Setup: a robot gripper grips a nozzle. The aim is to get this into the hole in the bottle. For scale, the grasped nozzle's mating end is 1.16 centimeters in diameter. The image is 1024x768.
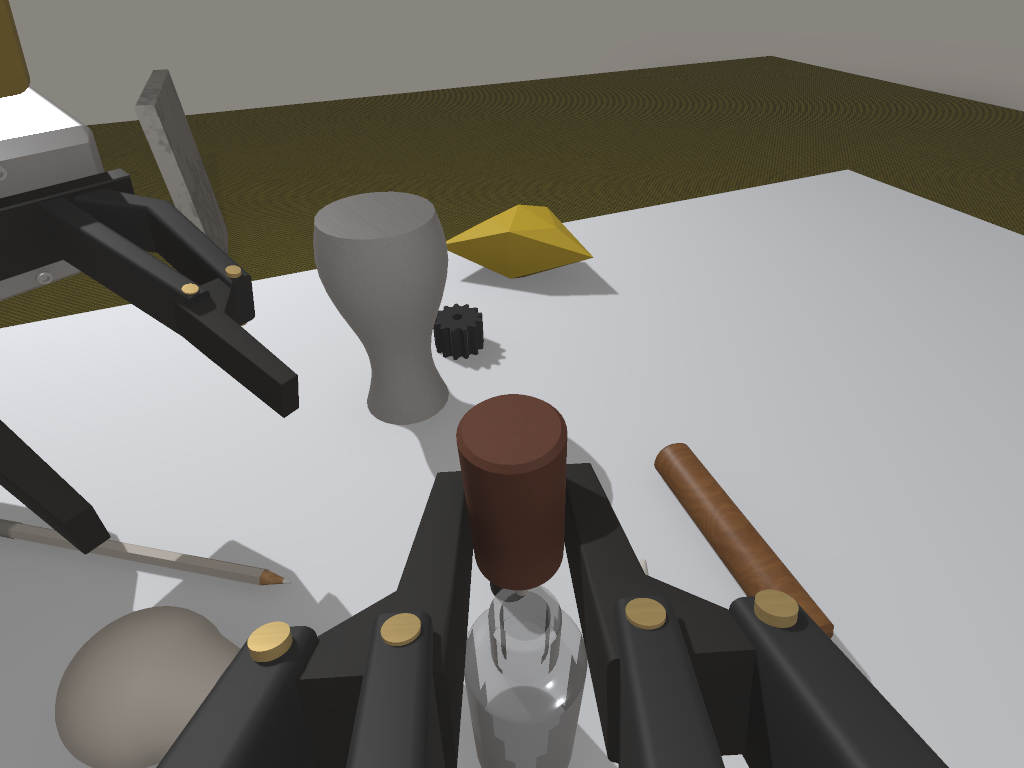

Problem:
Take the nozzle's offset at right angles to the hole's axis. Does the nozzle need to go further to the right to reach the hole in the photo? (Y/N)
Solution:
Y
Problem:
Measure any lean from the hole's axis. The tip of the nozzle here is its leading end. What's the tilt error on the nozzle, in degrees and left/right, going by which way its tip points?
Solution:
2° right
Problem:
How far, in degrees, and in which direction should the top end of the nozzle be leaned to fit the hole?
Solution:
2° to the right
